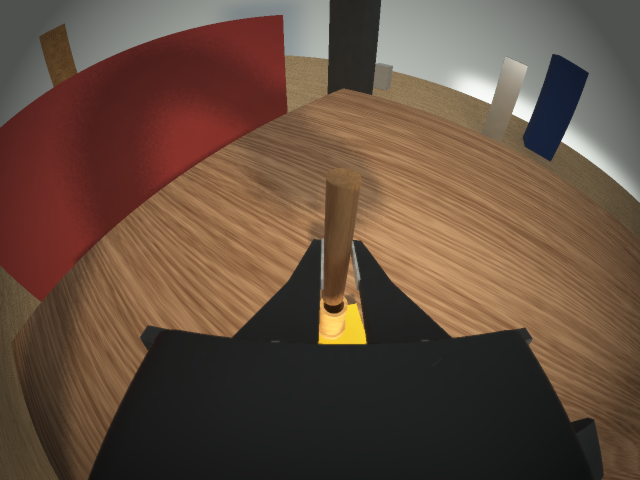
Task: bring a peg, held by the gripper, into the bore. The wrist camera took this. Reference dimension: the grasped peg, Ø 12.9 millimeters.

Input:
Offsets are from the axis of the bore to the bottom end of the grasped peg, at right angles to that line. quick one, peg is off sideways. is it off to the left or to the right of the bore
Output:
to the left

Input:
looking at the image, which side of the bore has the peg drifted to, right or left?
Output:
left

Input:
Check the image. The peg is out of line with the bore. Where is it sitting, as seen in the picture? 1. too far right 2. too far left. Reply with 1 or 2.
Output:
2

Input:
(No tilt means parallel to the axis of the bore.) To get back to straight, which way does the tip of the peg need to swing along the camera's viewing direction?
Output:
Away from the camera
